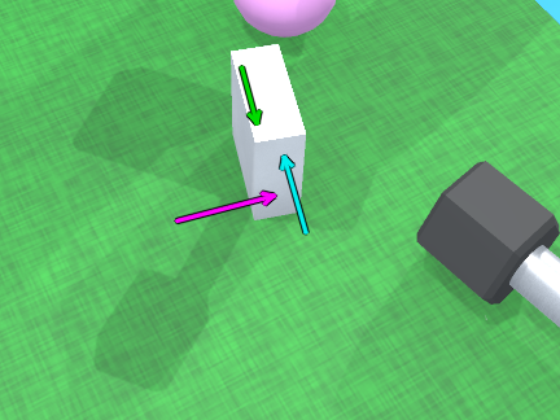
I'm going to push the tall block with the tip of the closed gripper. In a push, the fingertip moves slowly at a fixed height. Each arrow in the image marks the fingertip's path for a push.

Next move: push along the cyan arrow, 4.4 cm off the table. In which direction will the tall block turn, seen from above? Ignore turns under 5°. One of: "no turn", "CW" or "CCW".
no turn
